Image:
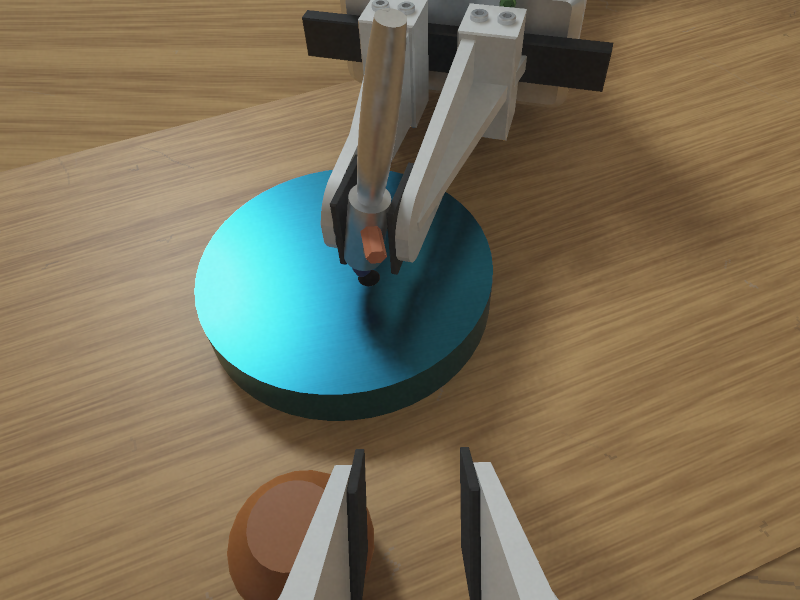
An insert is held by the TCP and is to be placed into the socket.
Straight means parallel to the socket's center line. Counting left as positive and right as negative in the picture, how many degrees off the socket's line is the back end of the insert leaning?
-9°

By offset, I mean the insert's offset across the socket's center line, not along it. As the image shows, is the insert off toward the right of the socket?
No

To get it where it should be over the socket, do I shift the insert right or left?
right

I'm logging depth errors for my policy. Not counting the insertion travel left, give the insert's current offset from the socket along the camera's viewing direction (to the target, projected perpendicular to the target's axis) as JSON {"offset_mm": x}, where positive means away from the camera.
{"offset_mm": -3.9}

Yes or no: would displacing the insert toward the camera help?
No

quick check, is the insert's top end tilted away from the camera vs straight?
no

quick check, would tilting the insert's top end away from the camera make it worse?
no
